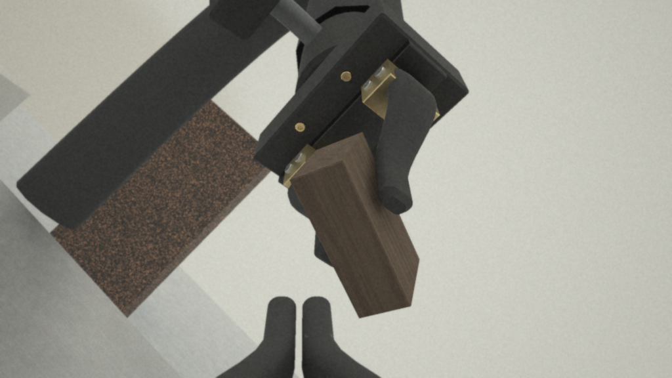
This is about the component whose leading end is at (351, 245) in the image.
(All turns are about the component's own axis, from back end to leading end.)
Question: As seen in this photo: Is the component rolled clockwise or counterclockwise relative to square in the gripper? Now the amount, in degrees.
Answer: Clockwise, 23 deg
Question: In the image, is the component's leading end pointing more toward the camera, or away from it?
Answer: Toward
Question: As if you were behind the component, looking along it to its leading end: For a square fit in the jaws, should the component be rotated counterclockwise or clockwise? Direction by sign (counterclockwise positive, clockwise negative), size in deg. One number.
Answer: -23
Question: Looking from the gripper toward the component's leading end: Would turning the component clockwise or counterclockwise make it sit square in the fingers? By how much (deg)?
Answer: Clockwise, 23 deg
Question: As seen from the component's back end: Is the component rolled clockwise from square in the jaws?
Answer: No
